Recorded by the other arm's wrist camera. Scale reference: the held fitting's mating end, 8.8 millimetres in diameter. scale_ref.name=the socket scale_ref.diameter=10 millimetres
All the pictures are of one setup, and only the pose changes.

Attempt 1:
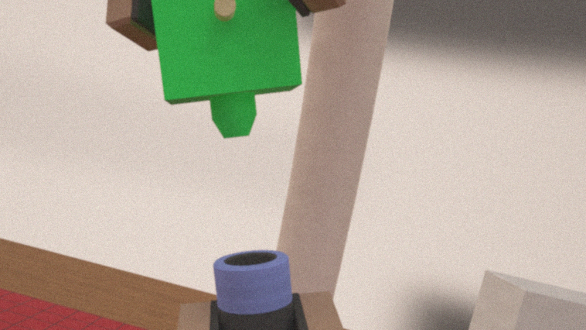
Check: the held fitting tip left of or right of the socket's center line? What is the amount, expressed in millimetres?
Left, 0.2 mm

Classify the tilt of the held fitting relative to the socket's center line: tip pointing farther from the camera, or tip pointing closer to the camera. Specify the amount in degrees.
0°

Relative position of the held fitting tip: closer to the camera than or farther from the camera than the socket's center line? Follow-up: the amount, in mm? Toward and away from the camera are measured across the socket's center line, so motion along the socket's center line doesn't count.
Closer, 0.4 mm
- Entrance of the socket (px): [250, 258]
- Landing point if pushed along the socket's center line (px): [249, 259]

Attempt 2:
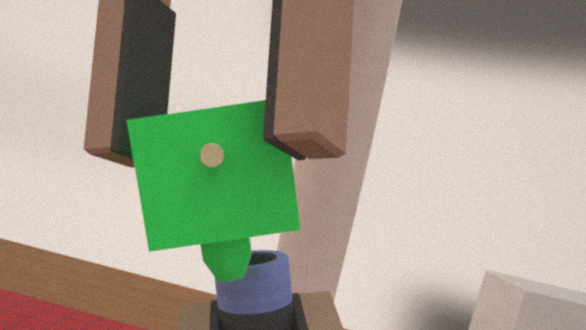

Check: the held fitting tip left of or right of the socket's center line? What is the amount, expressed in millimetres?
Left, 4.1 mm

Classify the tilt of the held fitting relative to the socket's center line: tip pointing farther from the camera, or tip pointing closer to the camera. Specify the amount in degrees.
Closer, 1°

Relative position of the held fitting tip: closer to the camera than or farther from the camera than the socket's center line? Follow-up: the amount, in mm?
Closer, 13.4 mm
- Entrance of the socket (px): [250, 258]
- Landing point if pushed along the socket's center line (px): [230, 278]

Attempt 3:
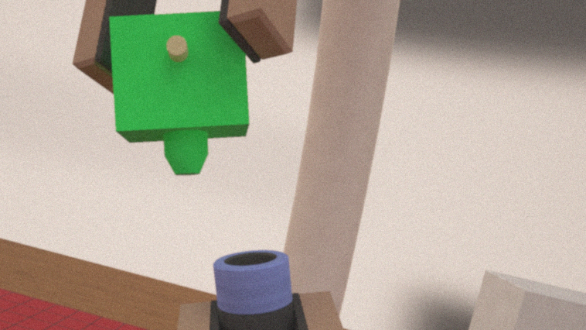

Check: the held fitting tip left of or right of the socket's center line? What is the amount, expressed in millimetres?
Left, 10.6 mm

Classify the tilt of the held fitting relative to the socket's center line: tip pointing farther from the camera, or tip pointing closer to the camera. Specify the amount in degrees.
Closer, 9°

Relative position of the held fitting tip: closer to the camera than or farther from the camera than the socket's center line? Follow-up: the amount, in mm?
Farther, 0.7 mm
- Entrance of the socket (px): [250, 258]
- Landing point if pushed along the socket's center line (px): [198, 263]

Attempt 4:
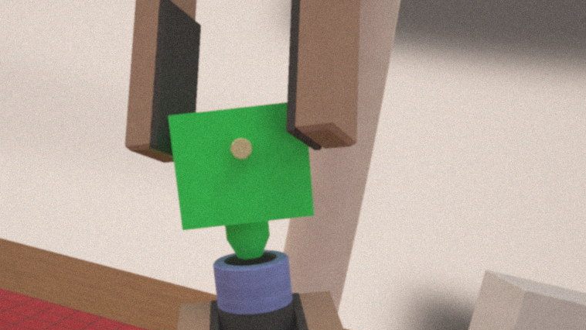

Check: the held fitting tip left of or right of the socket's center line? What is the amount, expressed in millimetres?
0.0 mm

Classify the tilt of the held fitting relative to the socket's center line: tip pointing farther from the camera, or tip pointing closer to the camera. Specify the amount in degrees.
0°

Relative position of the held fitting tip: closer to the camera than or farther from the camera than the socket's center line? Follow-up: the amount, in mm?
0.0 mm
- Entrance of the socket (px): [250, 258]
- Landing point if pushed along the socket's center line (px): [250, 258]

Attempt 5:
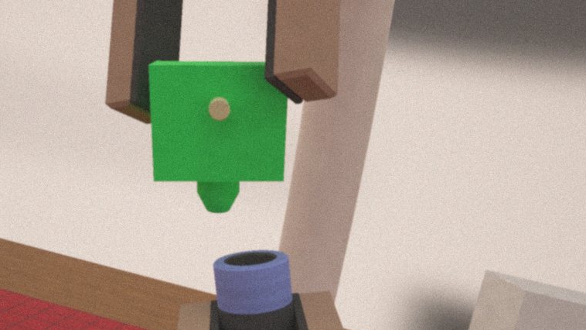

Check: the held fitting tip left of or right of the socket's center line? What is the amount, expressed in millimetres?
Left, 5.5 mm

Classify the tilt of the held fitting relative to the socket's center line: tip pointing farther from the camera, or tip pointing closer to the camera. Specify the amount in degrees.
Farther, 11°

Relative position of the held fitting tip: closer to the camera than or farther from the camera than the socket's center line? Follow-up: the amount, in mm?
Farther, 4.3 mm
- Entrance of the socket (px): [250, 258]
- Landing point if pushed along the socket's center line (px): [223, 256]

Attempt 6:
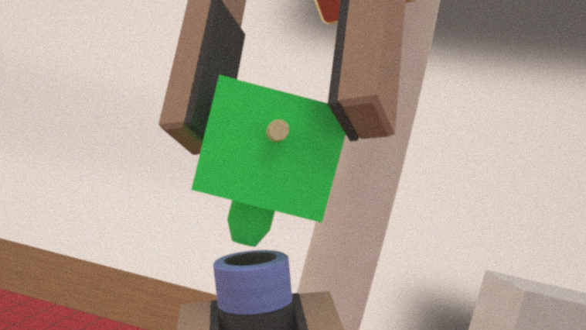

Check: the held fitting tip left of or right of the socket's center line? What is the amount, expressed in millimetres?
Left, 1.0 mm

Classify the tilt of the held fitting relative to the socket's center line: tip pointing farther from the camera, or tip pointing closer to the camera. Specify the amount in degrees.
Closer, 5°

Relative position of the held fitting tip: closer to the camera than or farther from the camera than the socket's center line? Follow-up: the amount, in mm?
Closer, 2.2 mm
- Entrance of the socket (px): [250, 258]
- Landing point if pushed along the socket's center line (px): [245, 261]

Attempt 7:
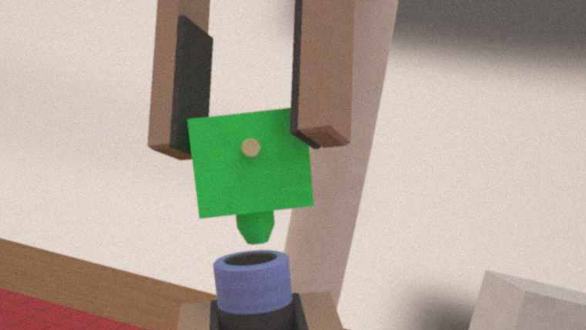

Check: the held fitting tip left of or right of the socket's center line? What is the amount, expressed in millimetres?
Right, 1.9 mm

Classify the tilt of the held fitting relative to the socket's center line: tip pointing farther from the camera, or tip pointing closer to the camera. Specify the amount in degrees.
0°

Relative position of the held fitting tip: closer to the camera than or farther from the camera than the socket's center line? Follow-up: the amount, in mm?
Farther, 14.5 mm
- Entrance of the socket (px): [250, 258]
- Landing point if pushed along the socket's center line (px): [257, 242]

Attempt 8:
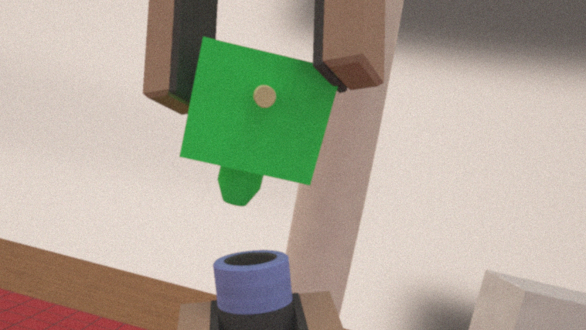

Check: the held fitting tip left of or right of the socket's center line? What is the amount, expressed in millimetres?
Left, 2.0 mm

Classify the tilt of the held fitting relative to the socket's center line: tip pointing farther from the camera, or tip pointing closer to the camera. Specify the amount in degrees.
Farther, 8°

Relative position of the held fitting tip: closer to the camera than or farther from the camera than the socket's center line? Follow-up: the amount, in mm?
Farther, 1.1 mm
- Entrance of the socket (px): [250, 258]
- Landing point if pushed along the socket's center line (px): [240, 258]
